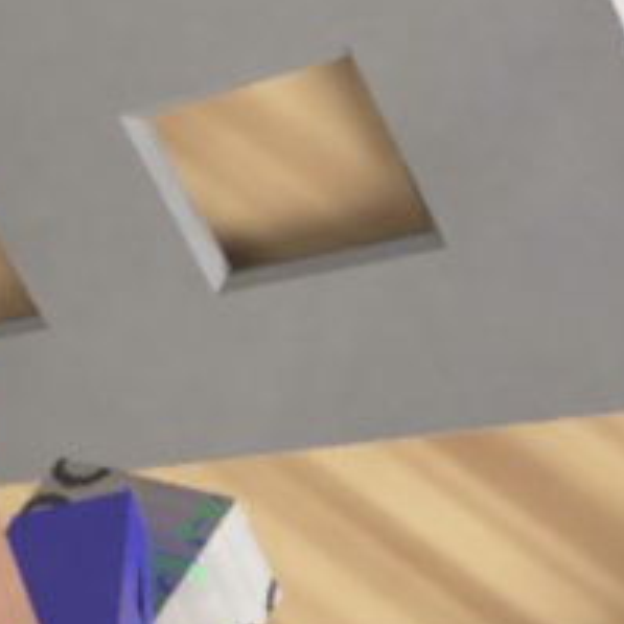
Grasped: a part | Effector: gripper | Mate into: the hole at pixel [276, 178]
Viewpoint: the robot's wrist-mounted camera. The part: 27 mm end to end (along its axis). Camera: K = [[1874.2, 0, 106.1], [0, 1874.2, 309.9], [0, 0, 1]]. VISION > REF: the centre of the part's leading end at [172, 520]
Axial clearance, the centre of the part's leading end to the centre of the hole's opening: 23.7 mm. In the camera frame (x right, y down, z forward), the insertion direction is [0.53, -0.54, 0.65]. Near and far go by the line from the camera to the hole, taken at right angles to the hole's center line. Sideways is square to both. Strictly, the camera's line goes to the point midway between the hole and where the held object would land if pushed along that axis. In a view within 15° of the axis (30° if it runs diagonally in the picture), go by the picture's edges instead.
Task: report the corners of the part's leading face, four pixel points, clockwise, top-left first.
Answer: [70, 459], [237, 498], [277, 583], [114, 540]
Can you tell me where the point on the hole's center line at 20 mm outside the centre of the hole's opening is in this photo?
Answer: [136, 324]
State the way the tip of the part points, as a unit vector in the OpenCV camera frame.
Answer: [0.53, -0.68, 0.51]
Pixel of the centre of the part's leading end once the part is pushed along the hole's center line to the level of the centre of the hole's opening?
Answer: [327, 334]
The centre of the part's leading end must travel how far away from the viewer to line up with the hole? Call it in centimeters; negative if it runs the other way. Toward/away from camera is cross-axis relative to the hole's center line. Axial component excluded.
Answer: -0.88
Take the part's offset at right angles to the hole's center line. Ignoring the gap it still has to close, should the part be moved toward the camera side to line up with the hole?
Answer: Yes
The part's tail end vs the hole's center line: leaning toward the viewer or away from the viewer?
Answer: Away
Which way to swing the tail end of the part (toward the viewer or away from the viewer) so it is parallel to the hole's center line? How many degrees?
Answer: Toward, 10 deg
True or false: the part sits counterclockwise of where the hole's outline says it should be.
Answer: False.
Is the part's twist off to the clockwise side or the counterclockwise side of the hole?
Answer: clockwise
